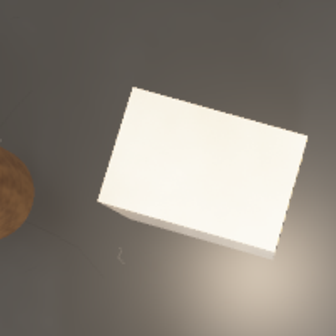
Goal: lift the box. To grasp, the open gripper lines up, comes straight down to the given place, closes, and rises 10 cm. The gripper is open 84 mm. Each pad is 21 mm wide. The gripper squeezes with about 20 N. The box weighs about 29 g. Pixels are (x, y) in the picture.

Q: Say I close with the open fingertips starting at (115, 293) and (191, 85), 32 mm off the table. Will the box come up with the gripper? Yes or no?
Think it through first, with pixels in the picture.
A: Way in: clear.
The fingers overlap it by 9 mm from their tips.
Width at the pads: 45 mm
Once gripped, the pads press on it about 5° from head-on.
Weight: about 29 g
Center of mass: (209, 181), 17 mm horizontally from the middle of where it's gripped
The pads can hold that.
Answer: Yes
